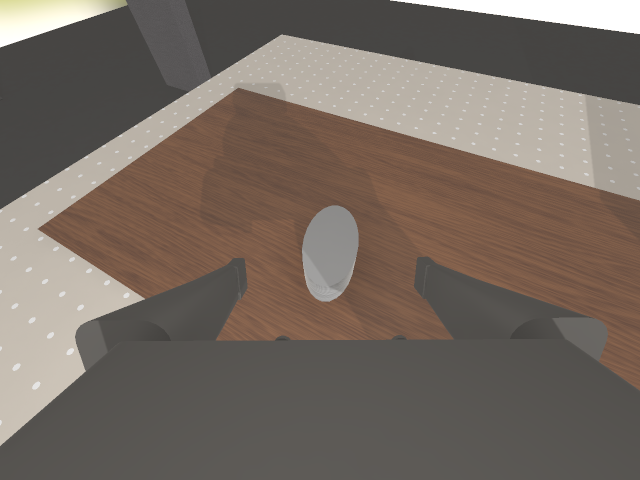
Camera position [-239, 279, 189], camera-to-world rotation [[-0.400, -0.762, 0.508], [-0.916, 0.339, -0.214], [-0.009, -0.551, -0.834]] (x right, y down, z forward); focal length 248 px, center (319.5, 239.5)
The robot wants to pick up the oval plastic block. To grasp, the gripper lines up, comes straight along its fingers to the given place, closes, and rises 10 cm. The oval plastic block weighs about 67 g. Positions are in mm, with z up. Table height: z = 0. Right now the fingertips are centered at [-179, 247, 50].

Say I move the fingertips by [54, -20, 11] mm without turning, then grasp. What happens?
The fingers miss it, and close on air.
